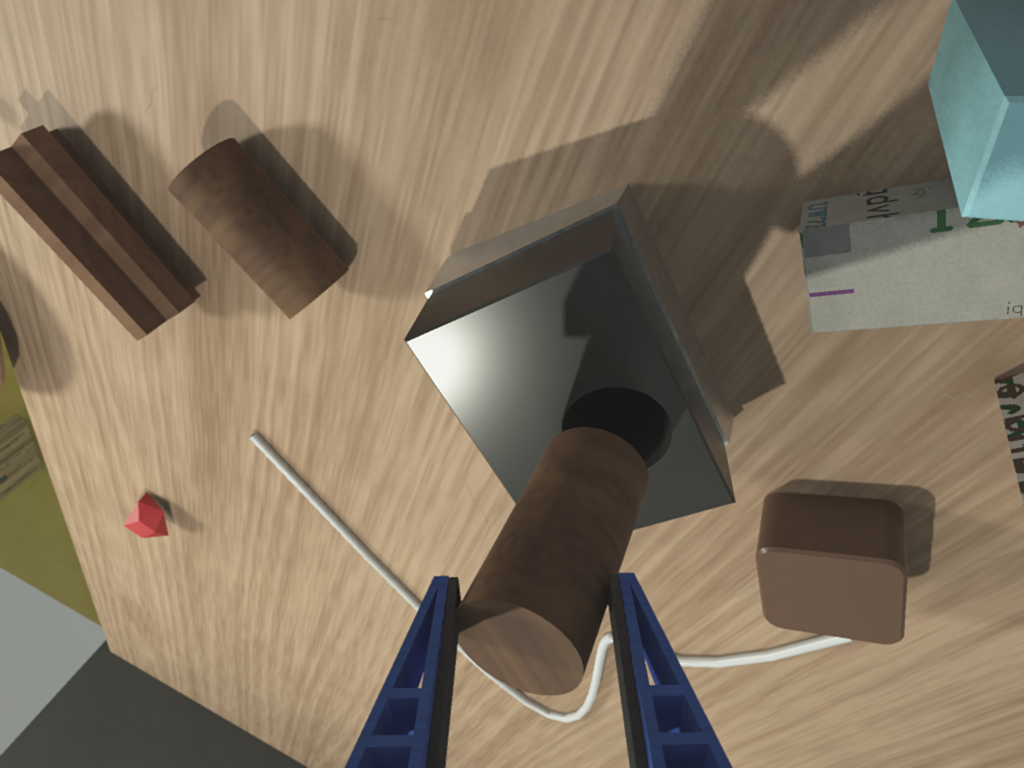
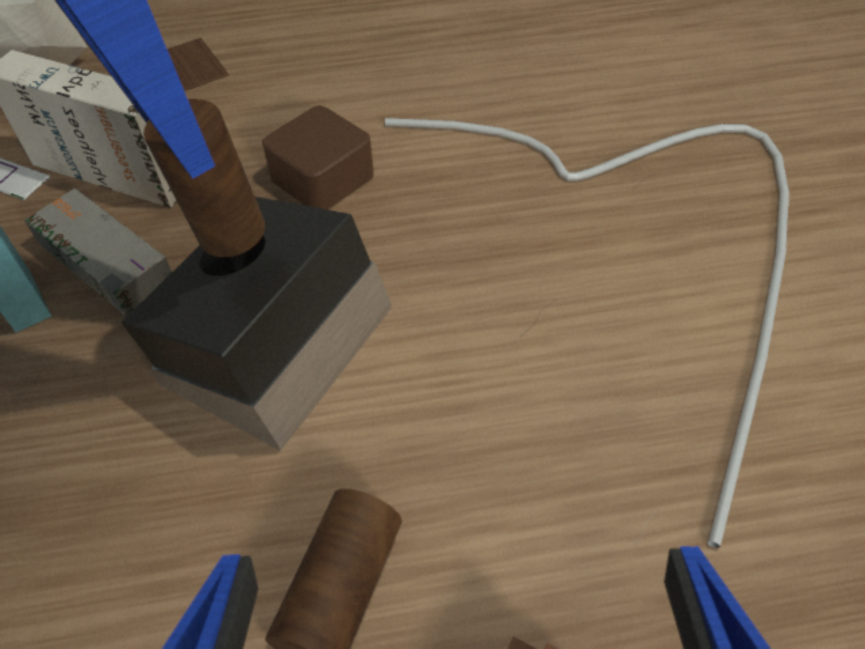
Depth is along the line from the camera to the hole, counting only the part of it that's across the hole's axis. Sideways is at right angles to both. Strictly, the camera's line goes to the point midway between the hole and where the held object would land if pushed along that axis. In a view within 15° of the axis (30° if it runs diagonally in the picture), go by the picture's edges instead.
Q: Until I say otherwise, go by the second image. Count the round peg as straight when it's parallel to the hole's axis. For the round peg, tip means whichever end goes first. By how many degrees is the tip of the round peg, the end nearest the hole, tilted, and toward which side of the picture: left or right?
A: 3° to the left
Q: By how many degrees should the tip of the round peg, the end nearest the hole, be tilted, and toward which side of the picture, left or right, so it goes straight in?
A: 3° to the right
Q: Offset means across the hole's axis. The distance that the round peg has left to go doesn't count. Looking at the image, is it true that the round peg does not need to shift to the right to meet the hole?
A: Yes
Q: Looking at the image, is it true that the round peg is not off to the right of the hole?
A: No
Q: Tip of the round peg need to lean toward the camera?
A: Yes
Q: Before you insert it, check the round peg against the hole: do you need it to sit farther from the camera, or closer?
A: Farther
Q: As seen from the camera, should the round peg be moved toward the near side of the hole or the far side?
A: far
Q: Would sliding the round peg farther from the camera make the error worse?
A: No
